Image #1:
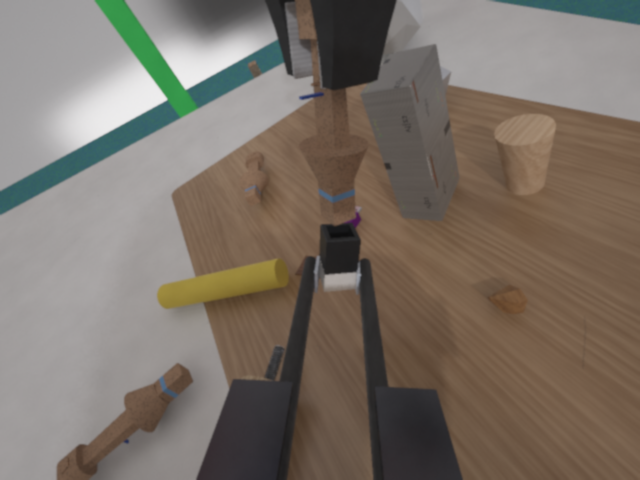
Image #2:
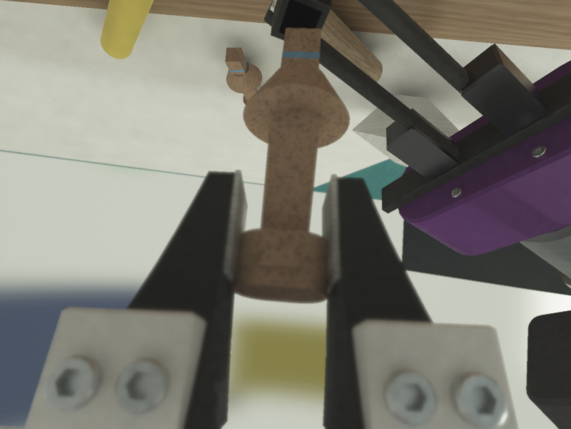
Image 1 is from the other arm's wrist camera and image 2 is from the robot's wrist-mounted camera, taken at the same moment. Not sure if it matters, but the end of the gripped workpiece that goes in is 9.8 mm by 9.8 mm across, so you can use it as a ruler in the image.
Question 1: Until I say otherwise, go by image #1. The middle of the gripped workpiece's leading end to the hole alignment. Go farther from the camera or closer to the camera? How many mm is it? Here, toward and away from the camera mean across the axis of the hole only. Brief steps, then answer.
Image #1: tip at (338, 217), hole at (340, 231)
Image #2: tip at (303, 43), hole at (299, 22)
Let g be the gap along the axis, d the offset away from image #1's camera, and s the offset to the right in image #1
s ≈ -1.1 mm
In image #1 it looks 5.4 mm out along the axis: 0.86 g + 0.5 d = 5.4
In image #2 it looks 1.3 mm across the axis (right is positive): -0.84 d + 0.55 s = 1.3
Solving: g = 7.6 mm, d = -2.3 mm
Final answer: 2.3 mm farther

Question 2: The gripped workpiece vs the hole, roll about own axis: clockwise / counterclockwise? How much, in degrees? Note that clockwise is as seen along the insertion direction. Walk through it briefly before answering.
Across its tip, its midline runs from (328, 221) to (348, 213)
Matched to the hole, that would run from (326, 219) to (349, 215)
So it's rolled about 21° counterclockwise
Final answer: 21° counterclockwise

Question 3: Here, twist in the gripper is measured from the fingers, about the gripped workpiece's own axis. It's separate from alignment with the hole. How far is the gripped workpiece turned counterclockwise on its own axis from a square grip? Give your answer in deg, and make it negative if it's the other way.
3

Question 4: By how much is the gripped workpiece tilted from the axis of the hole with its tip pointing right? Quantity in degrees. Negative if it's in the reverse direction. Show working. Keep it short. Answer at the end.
Tip at (338, 217)
30 mm back along its center line: (333, 142)
If it were straight, that would be at (343, 141)
The difference has a component of 10.1 px left
At about 2.88 px/mm, that's 10.1 / 2.88 = 3.5 mm
Its rear end leans asin(3.5 / 30) = 7° that way, so its tip points right
Final answer: 7

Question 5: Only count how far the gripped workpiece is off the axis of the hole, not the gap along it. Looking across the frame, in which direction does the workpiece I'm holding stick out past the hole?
To the left.

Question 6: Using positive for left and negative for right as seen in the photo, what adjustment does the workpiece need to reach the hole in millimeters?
-1.1 mm

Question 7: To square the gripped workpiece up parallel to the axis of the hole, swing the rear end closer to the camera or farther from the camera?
Farther

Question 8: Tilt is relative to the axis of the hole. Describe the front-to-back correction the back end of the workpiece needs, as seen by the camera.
Leaning away from the camera
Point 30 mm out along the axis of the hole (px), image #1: (345, 160)
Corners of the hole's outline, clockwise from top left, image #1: (325, 225), (349, 224), (355, 236), (330, 238)
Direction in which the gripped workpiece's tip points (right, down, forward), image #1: [0.08, 0.84, 0.54]
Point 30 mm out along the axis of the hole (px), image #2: (296, 85)
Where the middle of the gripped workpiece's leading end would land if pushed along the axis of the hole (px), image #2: (303, 30)
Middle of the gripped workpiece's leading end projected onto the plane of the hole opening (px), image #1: (337, 233)

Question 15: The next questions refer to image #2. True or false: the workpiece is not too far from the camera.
False

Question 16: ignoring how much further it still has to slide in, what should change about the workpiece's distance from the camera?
make it closer
